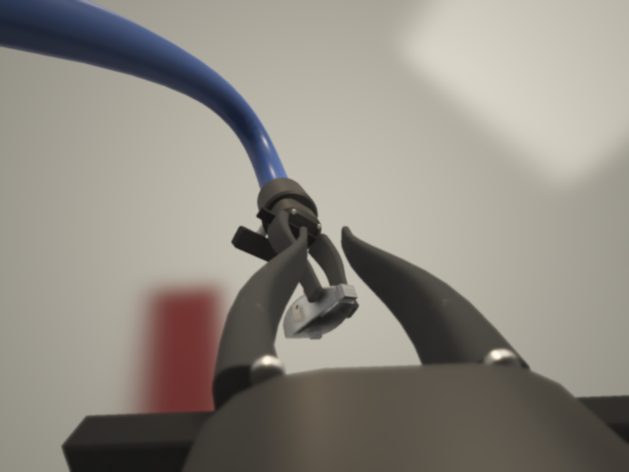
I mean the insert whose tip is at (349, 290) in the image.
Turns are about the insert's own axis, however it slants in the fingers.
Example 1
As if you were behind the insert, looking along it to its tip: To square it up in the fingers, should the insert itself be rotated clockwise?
no
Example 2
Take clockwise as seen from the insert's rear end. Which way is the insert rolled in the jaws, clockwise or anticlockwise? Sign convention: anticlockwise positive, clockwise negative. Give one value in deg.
-16
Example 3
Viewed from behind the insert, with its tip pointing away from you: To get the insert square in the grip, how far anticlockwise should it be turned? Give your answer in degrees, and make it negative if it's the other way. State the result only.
16
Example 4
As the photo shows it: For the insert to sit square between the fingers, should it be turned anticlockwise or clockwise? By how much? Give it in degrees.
16° clockwise
